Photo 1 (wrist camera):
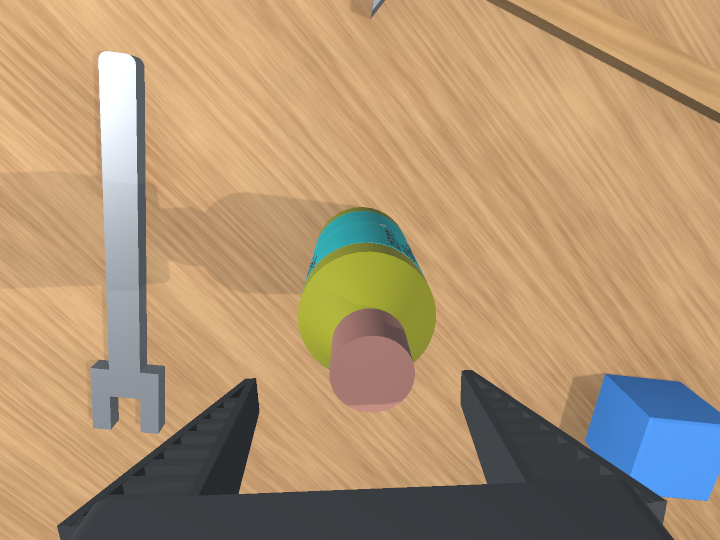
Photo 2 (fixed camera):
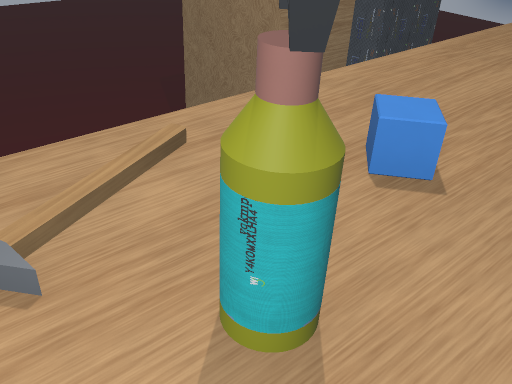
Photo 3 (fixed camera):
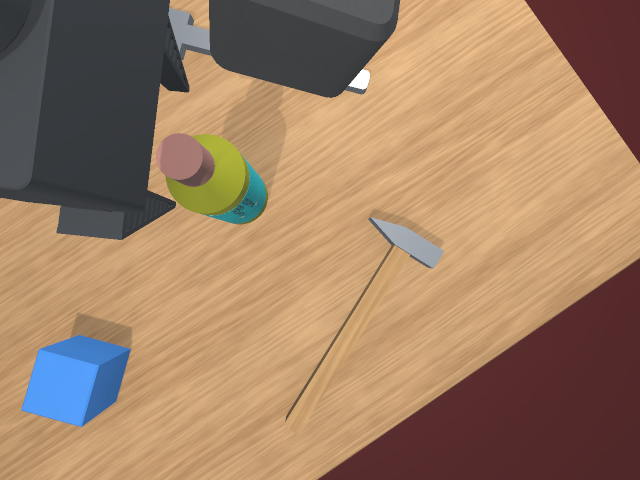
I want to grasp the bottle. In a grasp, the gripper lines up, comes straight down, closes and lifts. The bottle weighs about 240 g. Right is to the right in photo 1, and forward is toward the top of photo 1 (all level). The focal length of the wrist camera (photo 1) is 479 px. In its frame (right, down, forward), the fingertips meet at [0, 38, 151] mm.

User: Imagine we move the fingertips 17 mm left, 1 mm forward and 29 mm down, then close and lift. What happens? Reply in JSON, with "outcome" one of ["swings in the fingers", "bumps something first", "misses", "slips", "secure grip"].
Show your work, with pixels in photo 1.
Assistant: Open fingertips: [226, 351] and [398, 344]
Their height above the table: 137 mm
Way in: a finger hits the bottle at [410, 390].
Answer: {"outcome": "bumps something first"}

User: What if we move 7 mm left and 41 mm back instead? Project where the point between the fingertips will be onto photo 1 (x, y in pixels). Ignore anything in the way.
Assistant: [339, 497]

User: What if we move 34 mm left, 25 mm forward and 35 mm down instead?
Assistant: [265, 281]

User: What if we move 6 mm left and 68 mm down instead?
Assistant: [343, 311]

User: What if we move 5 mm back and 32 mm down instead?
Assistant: [358, 358]

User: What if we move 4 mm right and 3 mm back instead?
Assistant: [373, 399]

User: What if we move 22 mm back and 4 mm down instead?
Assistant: [359, 443]

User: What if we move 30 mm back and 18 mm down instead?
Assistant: [358, 436]
